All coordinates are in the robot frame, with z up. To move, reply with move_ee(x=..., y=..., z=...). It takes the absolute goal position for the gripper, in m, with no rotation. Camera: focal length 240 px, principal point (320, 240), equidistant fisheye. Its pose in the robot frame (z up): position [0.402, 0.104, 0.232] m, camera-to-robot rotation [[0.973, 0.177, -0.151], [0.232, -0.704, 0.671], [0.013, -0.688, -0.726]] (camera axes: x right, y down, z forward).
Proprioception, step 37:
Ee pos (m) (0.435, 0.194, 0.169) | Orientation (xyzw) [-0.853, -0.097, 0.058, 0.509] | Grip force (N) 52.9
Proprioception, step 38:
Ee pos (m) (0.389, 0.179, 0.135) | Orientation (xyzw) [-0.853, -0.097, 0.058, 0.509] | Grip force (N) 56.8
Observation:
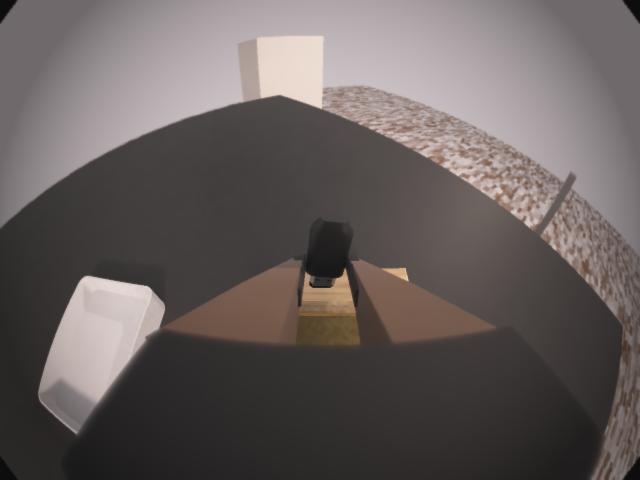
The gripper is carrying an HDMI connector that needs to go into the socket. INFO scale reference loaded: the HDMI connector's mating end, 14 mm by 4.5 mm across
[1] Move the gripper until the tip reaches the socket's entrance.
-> move_ee(x=0.388, y=0.184, z=0.125)
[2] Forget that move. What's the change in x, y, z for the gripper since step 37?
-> (-0.046, -0.015, -0.034)
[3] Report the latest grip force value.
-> 56.8 N
